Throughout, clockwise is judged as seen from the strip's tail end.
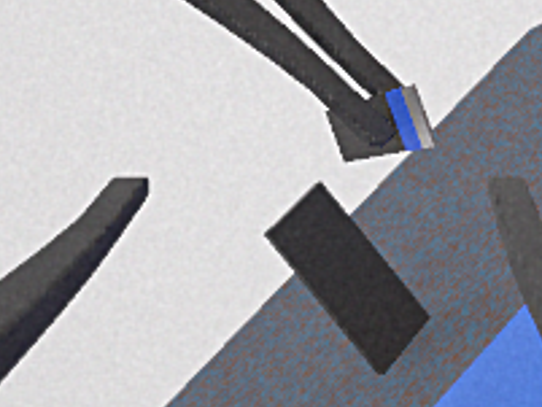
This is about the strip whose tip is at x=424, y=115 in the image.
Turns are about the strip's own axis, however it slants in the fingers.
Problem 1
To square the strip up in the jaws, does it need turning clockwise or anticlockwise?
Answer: clockwise
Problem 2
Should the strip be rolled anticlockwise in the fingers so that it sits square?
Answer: no
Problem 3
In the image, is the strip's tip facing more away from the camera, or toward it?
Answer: toward
